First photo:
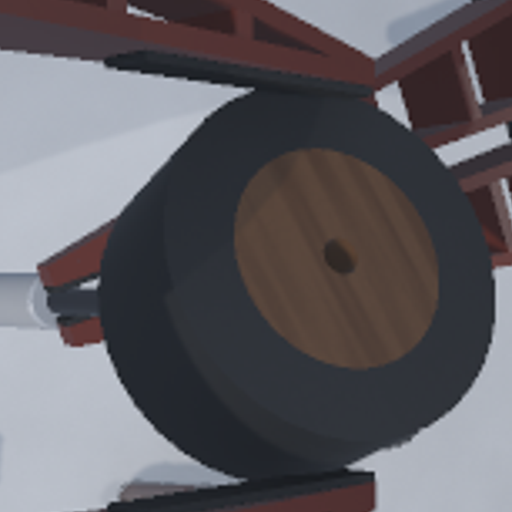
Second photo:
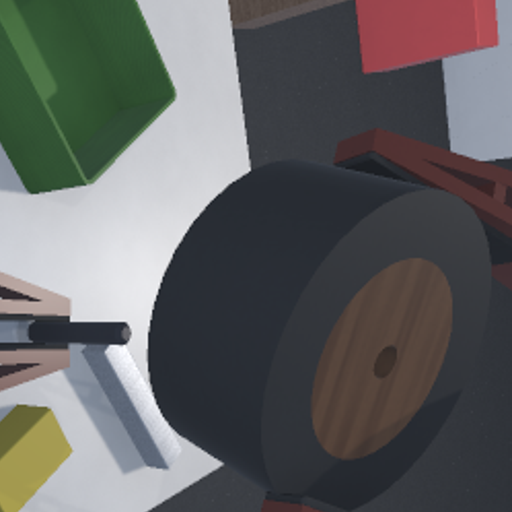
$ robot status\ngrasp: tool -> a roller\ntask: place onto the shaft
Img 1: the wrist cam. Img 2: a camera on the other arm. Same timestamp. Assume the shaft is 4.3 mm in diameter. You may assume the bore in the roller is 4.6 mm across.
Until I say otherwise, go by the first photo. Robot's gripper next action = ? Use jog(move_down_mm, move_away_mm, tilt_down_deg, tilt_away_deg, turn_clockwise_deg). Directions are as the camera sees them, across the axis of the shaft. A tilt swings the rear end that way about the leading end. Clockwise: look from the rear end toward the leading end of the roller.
jog(-1.5, -6.4, 20, 1, 0)
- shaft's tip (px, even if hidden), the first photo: (119, 302)
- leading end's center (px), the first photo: (259, 317)
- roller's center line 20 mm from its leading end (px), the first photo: (334, 260)
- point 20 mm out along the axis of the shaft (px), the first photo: (177, 303)
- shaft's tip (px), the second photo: (126, 333)
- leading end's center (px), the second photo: (260, 309)
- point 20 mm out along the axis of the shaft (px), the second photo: (218, 334)
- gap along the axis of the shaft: 31.3 mm
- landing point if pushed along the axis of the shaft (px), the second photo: (106, 311)
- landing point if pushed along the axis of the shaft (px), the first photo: (159, 313)
